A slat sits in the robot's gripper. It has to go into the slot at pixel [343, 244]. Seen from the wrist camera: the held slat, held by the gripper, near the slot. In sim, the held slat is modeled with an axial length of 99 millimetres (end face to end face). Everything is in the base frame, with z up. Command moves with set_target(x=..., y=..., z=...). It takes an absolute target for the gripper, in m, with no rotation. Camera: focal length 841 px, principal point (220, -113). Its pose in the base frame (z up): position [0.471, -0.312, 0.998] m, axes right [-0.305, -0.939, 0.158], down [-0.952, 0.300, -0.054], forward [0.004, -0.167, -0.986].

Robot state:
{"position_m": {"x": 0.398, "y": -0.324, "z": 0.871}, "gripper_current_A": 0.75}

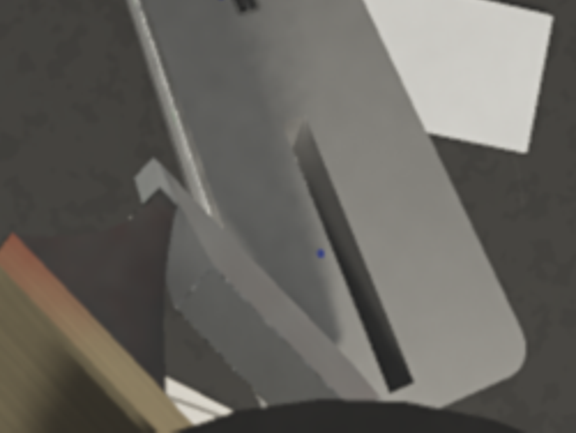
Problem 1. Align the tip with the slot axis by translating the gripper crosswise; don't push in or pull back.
set_target(x=0.396, y=-0.349, z=0.872)

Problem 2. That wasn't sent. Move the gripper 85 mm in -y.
set_target(x=0.398, y=-0.409, z=0.871)

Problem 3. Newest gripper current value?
0.75 A
